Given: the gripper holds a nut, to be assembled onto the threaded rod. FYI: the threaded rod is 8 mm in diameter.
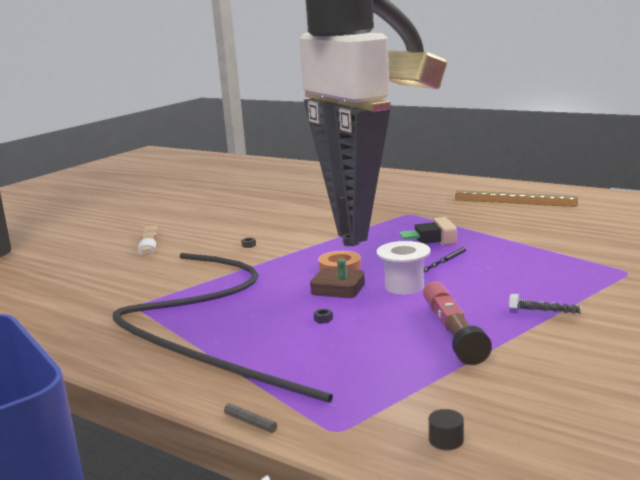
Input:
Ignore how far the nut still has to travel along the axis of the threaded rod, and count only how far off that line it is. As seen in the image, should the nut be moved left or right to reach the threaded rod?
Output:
Left

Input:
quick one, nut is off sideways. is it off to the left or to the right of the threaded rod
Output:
to the right
